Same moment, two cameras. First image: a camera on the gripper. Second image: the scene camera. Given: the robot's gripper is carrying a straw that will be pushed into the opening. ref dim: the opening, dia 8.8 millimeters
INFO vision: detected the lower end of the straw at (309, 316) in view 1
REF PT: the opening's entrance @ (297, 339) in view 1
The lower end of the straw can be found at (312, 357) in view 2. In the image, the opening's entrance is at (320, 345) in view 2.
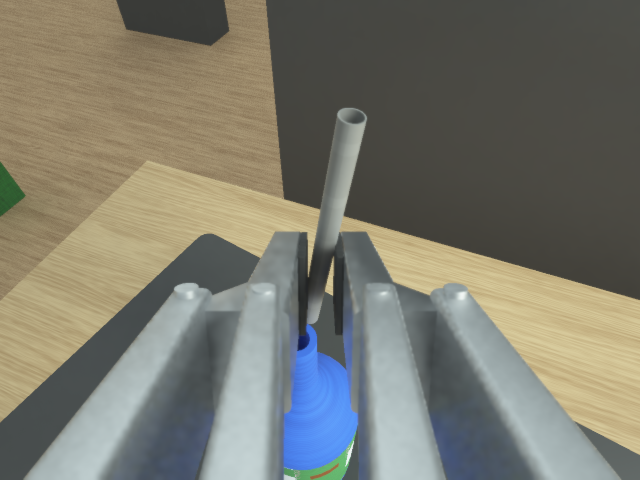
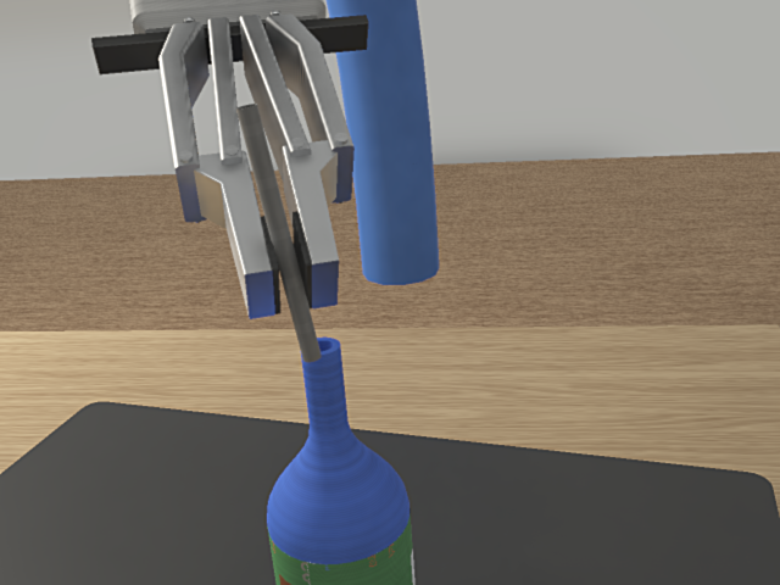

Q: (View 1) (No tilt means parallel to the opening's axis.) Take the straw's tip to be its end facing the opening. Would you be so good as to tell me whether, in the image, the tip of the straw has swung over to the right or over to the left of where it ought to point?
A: It has swung 7.1° over to the left.

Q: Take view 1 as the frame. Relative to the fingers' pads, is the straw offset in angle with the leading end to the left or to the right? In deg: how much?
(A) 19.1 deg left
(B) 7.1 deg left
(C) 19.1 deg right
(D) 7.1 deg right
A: B

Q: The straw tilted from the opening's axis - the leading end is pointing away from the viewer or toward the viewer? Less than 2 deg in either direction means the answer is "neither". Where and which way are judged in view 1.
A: neither

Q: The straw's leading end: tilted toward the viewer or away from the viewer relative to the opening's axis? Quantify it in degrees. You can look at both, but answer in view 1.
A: 0.9 deg away

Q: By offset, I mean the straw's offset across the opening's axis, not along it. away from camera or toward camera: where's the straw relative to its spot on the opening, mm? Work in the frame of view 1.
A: away from camera, 8.4 mm

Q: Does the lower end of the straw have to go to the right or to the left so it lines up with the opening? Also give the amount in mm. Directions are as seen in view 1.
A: 4.9 mm left

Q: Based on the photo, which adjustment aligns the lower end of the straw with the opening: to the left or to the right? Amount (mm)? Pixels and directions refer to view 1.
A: 4.9 mm left
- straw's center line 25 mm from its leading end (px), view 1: (318, 276)
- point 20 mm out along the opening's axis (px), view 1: (294, 309)
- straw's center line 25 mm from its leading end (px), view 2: (294, 289)
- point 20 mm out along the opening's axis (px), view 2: (314, 292)
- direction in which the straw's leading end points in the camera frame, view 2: [0.19, 0.90, 0.40]
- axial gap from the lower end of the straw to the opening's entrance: 0.5 mm
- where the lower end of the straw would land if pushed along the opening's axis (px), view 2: (312, 359)
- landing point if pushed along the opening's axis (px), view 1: (309, 317)

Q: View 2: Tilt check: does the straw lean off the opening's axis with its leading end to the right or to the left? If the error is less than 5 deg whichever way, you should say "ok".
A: right

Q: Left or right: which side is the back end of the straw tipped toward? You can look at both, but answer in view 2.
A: Left

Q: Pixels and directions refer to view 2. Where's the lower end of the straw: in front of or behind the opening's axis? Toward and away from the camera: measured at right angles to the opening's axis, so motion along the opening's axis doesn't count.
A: in front
